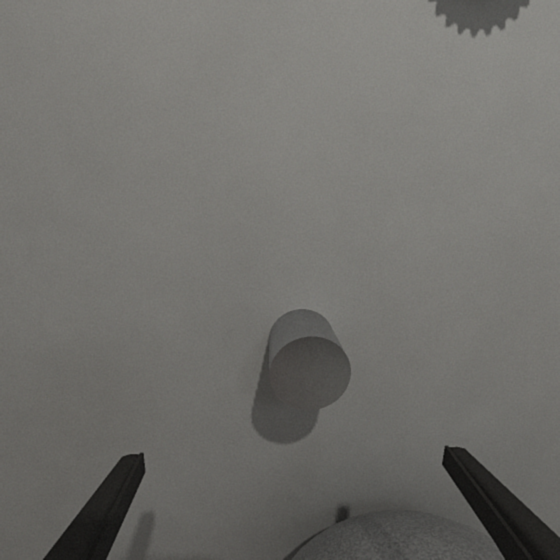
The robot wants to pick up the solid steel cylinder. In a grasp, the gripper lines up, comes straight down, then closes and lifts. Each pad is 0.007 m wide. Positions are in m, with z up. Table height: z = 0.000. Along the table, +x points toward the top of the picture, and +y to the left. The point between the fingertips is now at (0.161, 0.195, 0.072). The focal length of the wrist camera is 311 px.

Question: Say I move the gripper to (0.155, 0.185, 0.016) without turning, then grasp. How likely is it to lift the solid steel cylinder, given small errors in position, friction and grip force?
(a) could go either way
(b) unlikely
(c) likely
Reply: a
